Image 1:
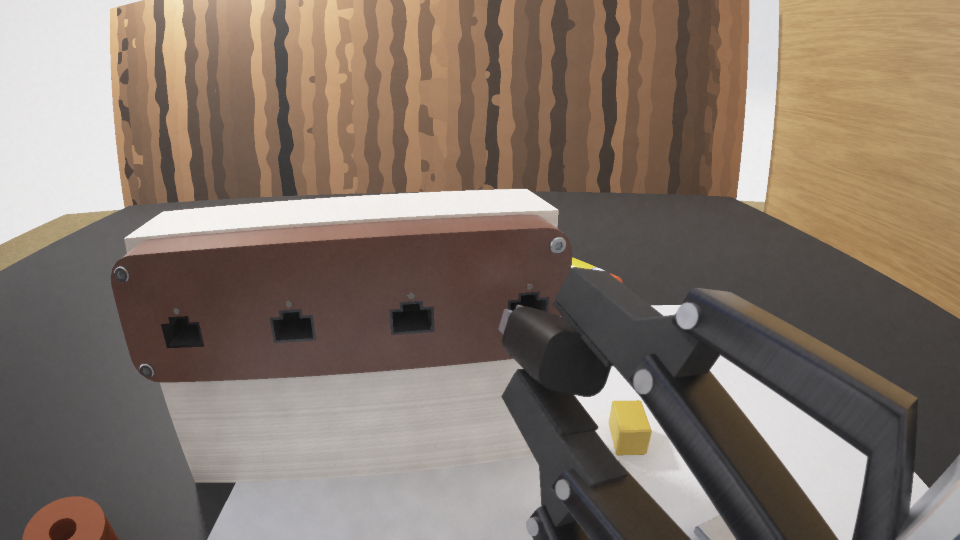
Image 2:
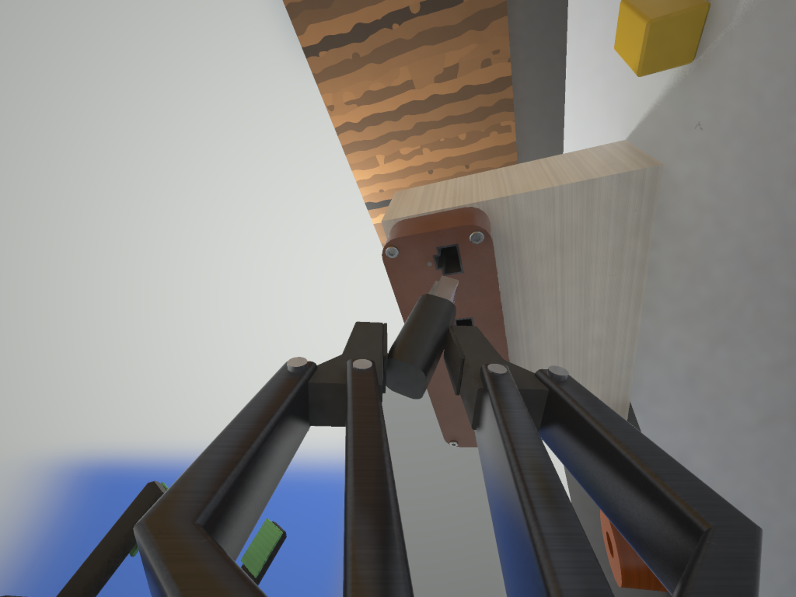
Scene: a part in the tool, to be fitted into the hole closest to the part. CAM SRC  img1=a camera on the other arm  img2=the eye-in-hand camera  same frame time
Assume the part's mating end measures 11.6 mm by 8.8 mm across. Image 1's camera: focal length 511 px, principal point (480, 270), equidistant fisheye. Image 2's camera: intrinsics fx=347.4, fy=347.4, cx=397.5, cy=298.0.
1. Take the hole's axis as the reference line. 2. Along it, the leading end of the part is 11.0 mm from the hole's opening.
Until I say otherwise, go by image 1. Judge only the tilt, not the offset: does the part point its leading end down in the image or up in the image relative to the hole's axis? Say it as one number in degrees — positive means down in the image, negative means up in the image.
14

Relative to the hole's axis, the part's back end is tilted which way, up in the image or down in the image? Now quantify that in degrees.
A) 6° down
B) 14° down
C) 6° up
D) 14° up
D

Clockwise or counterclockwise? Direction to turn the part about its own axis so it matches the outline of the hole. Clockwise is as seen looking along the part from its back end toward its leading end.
counterclockwise

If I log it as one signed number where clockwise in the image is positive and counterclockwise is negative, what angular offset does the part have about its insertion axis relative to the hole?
20°

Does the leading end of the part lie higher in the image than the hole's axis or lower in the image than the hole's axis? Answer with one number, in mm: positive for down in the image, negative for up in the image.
-1

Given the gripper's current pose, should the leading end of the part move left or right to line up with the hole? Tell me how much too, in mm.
right, 6 mm

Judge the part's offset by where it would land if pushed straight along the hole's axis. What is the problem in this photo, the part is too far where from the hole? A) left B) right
A

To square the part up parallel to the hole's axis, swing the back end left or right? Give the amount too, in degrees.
0°
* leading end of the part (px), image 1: (519, 323)
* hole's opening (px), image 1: (528, 311)
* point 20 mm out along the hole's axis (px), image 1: (548, 339)
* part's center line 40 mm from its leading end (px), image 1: (567, 358)
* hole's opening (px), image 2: (450, 260)
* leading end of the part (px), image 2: (448, 289)
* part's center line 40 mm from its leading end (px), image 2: (410, 364)
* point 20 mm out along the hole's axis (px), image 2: (447, 288)
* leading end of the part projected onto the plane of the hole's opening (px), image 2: (449, 273)
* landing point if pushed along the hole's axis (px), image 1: (509, 308)
